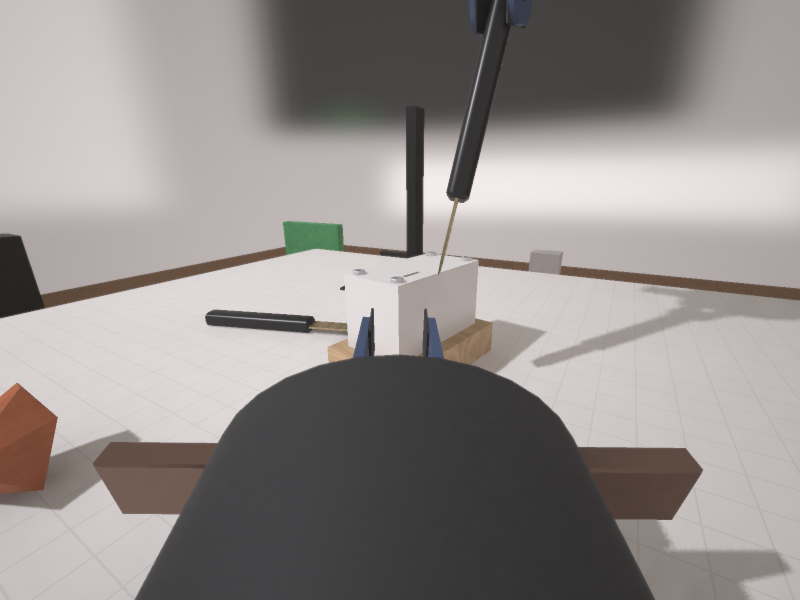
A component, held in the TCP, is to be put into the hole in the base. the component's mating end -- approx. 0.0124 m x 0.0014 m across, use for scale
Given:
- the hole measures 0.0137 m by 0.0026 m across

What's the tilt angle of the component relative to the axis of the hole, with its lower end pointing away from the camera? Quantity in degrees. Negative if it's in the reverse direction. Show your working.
If it were straight, the component would be seen about 76° from end-on
It's seen about 88° from end-on
Its top leans 88 - 76 = 12° further from the camera, so its lower end points nearer to the camera
So: -12
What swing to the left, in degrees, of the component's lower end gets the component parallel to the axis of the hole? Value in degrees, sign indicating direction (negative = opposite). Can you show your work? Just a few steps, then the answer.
Lower end at (438, 274)
50 mm back along its center line: (464, 168)
If it were straight, that would be at (441, 162)
The difference has a component of 24.4 px to the right
At about 2.25 px/mm, that's 24.4 / 2.25 = 10.8 mm
Its top leans asin(10.8 / 50) = 12° that way, so its lower end points to the left
So: -12
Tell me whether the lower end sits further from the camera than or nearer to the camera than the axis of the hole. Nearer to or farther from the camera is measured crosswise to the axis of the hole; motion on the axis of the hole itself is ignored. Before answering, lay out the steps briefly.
Lower end at (438, 274), hole at (412, 274)
Gap along the axis ≈ 3.7 mm
Pushed straight in, it lands at (438, 281)
Its miss has a component of 7.5 px nearer to the camera
Scale that way ≈ 0.49 px/mm
Offset = 7.5 / 0.49 = 15.3 mm
So: Nearer
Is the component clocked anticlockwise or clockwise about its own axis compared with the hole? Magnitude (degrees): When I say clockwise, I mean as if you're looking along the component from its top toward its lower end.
Anticlockwise, 31°
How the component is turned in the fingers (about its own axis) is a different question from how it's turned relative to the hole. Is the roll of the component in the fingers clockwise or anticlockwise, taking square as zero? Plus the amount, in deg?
Anticlockwise, 32°
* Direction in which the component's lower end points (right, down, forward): [-0.22, 0.96, 0.15]
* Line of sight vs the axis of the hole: 76°
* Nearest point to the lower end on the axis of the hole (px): (412, 267)
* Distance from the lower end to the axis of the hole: 20.2 mm
